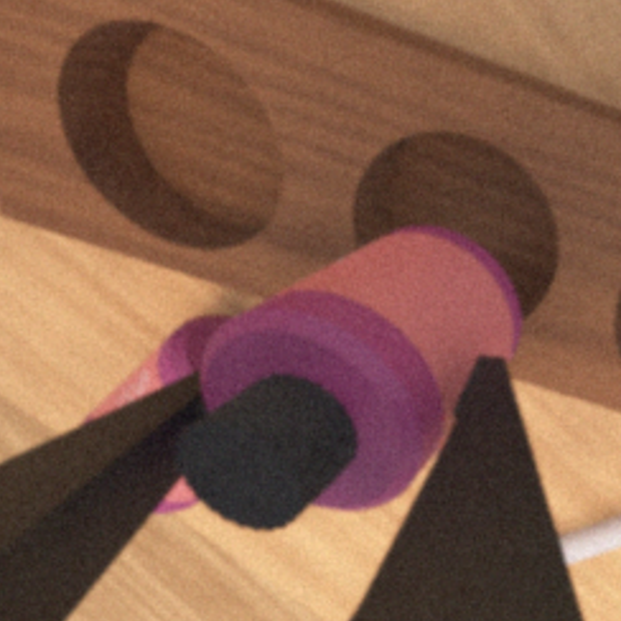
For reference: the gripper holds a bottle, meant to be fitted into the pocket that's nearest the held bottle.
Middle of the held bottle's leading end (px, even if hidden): [444, 306]
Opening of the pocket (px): [456, 240]
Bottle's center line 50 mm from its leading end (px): [268, 454]
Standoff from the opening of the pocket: 11.0 mm
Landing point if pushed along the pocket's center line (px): [461, 285]
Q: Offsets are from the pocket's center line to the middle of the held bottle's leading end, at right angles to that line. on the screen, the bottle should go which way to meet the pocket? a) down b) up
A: b
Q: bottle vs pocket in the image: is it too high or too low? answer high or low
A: low
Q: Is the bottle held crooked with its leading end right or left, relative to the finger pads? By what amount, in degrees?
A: Right, 9°
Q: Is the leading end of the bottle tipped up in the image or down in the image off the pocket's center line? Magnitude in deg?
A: Down, 1°
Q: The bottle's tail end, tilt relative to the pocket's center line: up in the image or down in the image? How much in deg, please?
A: Up, 1°
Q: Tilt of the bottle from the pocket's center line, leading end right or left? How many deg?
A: Right, 7°
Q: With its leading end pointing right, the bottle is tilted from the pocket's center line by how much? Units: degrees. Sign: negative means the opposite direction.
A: 7
